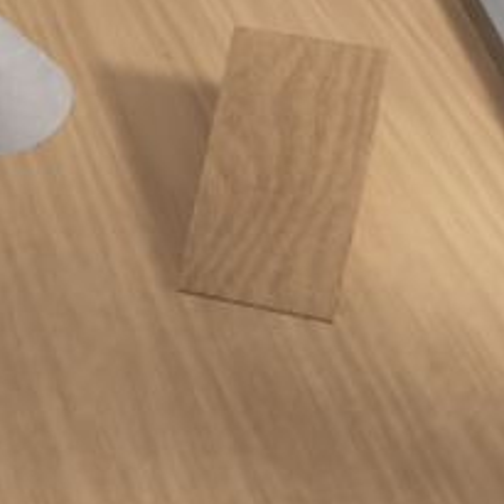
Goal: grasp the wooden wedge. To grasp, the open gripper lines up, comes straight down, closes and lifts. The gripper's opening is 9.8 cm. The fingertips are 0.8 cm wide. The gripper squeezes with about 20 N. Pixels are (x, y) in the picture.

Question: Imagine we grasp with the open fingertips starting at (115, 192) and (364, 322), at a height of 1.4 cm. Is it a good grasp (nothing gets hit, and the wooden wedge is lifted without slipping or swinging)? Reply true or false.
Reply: false
